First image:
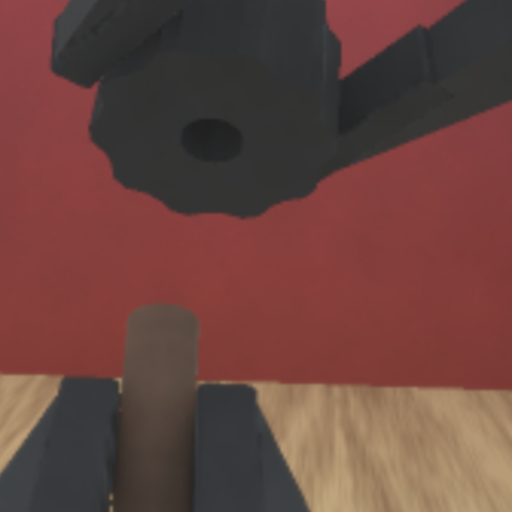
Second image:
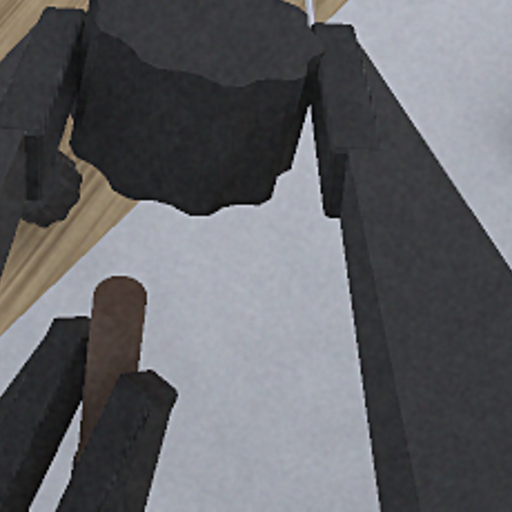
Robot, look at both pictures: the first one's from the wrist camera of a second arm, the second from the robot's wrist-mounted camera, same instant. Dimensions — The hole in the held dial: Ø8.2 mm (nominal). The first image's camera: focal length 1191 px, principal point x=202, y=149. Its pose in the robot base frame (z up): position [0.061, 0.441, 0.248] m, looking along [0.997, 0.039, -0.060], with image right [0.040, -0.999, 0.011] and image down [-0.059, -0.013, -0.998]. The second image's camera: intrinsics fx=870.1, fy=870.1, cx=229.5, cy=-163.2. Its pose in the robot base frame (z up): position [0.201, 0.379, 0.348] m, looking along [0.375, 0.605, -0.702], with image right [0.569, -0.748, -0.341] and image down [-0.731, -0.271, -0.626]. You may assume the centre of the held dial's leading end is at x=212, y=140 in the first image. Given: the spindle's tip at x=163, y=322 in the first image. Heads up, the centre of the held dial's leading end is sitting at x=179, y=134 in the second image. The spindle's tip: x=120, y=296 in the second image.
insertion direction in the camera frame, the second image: [-0.12, 0.95, 0.28]
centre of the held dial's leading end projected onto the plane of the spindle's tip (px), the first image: x=204, y=339
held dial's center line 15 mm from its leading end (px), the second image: x=202, y=39
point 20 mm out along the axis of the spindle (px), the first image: x=172, y=176

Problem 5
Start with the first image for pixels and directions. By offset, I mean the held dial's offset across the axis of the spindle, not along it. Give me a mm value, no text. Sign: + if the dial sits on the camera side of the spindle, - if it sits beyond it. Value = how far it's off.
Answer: -3.4
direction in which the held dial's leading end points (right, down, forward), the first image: [-0.11, 0.74, -0.67]
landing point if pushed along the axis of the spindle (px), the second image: x=159, y=300
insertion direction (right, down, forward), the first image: [-0.04, 0.79, -0.62]
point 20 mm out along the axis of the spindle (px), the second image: x=132, y=181

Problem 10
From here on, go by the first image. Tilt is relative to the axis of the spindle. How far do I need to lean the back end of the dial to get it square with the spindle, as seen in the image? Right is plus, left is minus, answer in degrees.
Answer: -4.1°

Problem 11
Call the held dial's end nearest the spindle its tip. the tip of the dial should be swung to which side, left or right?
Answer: right
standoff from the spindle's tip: 28.5 mm

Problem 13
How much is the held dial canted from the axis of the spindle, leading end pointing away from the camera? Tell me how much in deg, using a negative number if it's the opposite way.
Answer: -3.9

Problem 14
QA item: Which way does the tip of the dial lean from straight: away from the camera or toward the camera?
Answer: The tip leans 3.9° toward the camera.
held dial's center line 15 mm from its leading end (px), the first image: x=223, y=59

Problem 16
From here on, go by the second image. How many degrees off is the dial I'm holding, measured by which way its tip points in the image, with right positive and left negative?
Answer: -5.6°

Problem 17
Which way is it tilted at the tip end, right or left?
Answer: left
